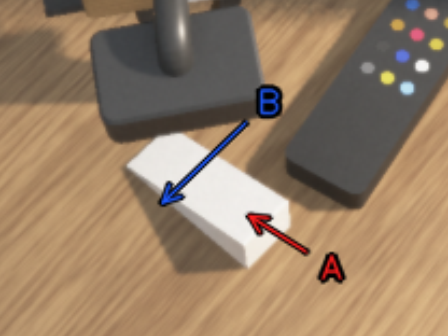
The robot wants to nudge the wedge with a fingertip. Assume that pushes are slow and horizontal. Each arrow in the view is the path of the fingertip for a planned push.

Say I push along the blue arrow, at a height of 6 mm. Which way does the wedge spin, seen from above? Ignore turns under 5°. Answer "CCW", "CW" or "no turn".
CCW
